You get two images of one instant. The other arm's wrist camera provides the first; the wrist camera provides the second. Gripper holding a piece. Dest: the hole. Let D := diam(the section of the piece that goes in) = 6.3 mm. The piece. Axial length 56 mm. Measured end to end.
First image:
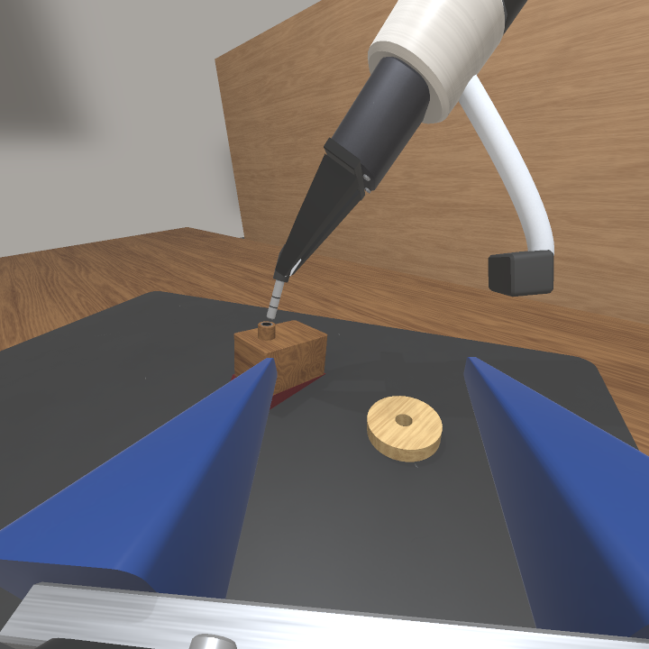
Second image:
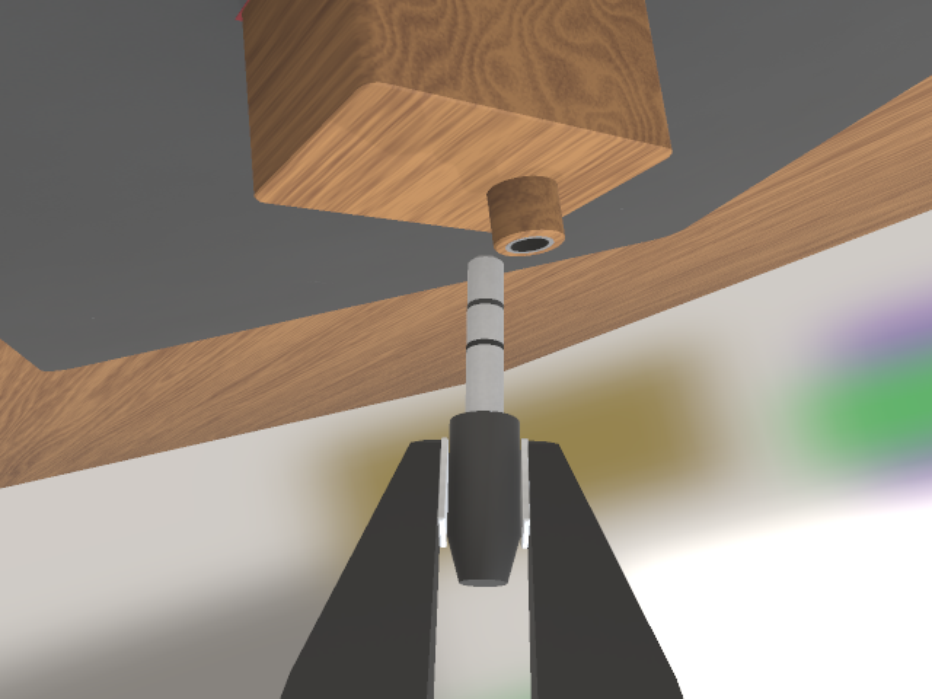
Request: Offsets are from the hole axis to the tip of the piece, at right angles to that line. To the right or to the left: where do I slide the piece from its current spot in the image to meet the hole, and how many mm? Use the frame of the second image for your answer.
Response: To the right, 8 mm
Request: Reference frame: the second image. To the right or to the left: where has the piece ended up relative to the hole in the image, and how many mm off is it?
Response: To the left, 8 mm
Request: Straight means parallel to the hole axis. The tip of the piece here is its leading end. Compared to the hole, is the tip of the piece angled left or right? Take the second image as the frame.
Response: Right.
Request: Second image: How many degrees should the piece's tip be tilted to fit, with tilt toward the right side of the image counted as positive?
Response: -6°
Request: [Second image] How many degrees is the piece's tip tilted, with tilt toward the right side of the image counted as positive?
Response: 6°
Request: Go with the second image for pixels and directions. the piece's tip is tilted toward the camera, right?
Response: no
